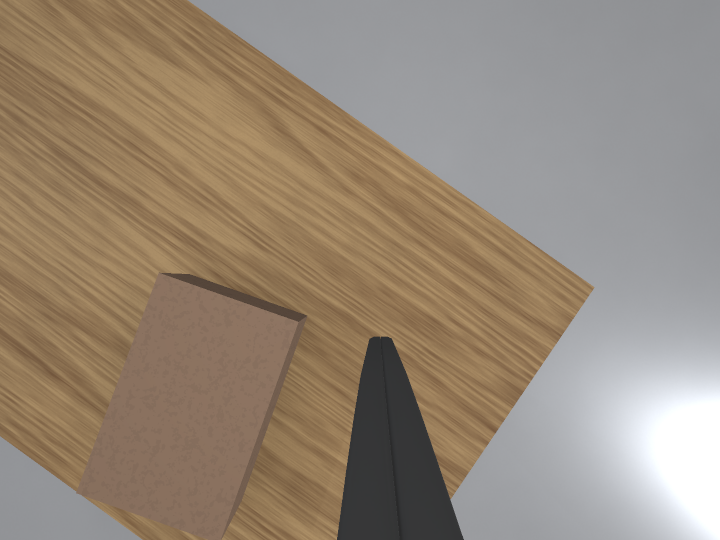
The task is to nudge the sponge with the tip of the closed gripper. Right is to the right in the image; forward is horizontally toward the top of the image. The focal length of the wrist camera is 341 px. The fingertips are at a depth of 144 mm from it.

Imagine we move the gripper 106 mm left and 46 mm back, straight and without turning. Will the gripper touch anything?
Yes.

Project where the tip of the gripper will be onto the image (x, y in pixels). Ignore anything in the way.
(125, 453)
